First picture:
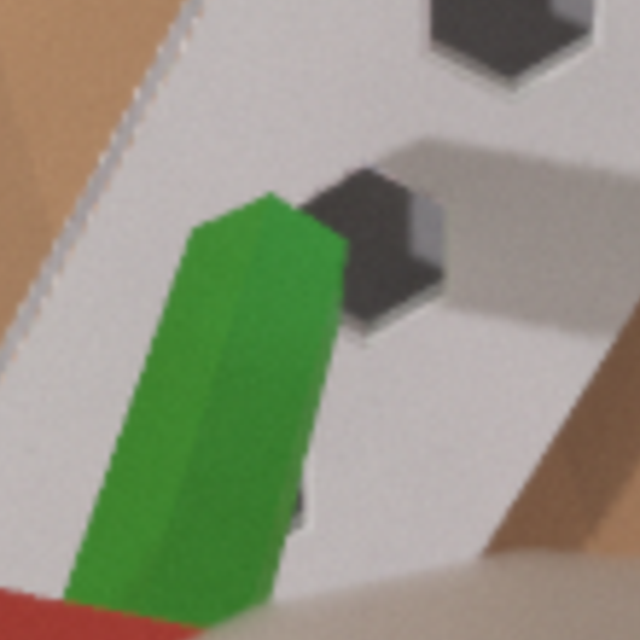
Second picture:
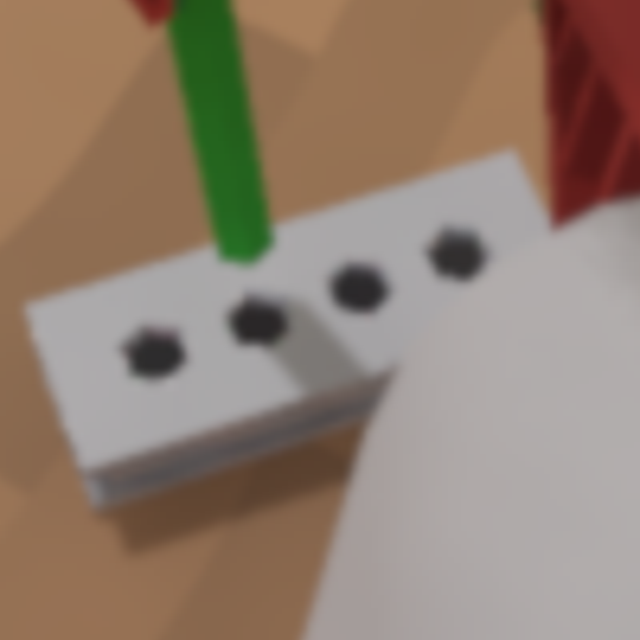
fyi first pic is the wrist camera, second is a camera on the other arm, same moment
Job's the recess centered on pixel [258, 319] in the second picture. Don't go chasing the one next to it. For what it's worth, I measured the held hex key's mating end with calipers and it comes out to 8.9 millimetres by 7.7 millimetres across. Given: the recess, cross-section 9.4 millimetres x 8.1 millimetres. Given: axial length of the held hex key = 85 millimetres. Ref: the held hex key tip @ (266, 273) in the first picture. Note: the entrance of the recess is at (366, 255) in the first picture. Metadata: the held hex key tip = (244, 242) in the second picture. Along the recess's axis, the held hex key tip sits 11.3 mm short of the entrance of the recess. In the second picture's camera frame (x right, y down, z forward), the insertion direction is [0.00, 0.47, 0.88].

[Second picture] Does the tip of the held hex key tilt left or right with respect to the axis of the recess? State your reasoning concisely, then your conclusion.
Tip at (244, 242)
30 mm back along its center line: (216, 104)
If it were straight, that would be at (235, 109)
The difference has a component of 18.5 px left
At about 8.25 px/mm, that's 18.5 / 8.25 = 2.2 mm
Its rear end leans asin(2.2 / 30) = 4° that way, so its tip points right
So: Right
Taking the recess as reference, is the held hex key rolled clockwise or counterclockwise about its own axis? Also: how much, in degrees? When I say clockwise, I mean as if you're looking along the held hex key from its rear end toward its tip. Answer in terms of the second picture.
Clockwise, 5 deg
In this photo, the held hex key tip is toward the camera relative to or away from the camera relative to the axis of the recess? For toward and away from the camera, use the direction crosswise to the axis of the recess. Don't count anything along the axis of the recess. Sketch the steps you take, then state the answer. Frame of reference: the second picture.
The second picture: tip at (244, 242), recess at (258, 319)
The first picture: tip at (266, 273), recess at (366, 255)
Let g be the gap along the axis, d the offset away from the second picture's camera, and s the offset to the right in the second picture
s ≈ -1.4 mm
In the second picture it looks 10.5 mm out along the axis: 0.5 g + 0.86 d = 10.5
In the first picture it looks 0.9 mm out along the axis: 0.32 g - 0.67 d - 0.67 s = 0.9
Solving: g = 11.5 mm, d = 5.5 mm
So: Away
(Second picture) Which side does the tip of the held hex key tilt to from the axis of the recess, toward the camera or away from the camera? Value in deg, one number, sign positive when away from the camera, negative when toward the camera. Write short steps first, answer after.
If it were straight, the held hex key would be seen about 33° from end-on
It's seen about 35° from end-on
Its rear end leans 35 - 33 = 2° away from the camera, so its tip points toward the camera
So: -2
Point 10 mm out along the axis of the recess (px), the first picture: (364, 320)
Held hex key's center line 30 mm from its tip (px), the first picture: (193, 516)
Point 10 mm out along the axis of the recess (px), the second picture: (256, 281)
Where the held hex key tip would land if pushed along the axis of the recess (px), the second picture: (246, 285)
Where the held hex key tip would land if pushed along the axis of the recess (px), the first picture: (273, 202)
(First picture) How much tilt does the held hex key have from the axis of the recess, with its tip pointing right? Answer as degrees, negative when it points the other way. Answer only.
4
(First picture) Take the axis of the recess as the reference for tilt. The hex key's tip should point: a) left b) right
a
